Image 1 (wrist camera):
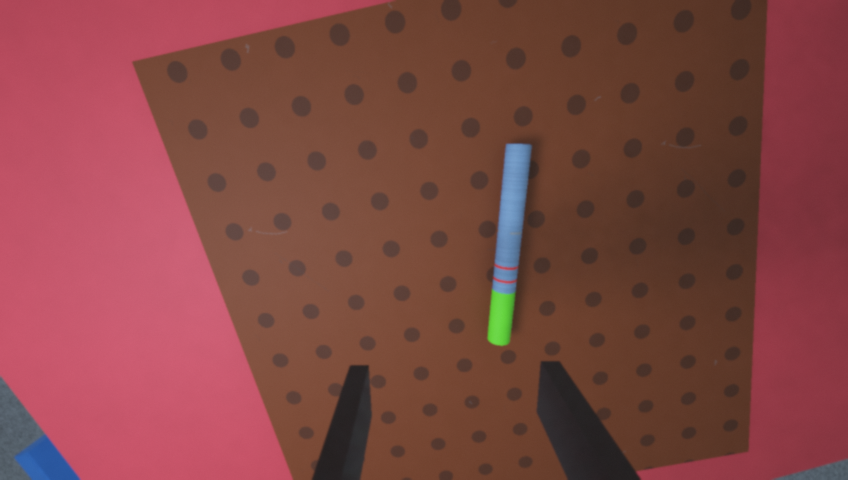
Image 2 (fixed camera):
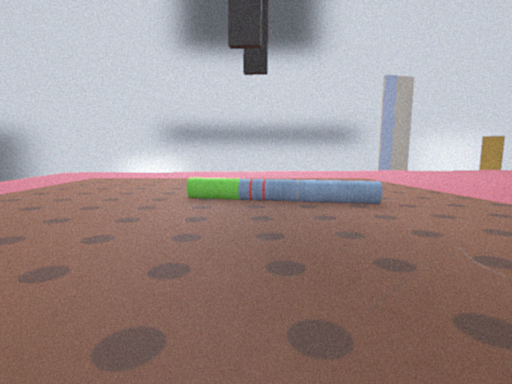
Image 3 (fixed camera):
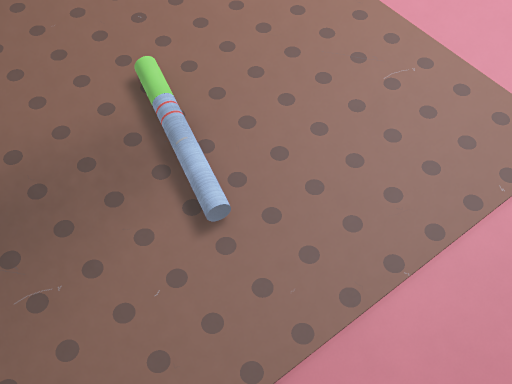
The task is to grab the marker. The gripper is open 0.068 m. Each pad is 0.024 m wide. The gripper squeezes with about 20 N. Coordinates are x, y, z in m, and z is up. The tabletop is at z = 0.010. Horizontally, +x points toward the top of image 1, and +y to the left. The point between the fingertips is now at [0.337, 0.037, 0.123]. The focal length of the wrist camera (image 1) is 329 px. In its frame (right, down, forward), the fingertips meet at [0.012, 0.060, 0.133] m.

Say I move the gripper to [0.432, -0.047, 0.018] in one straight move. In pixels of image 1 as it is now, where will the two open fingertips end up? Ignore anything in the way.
[518, 151] and [622, 150]

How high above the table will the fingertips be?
0.008 m

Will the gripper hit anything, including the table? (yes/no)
yes

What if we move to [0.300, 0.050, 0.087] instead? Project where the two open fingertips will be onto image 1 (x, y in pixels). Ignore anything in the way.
[359, 403] and [485, 400]

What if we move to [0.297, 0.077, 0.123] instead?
[282, 471] and [439, 467]

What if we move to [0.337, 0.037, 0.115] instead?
[373, 377] and [531, 374]

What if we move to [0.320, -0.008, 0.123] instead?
[481, 424] and [642, 420]
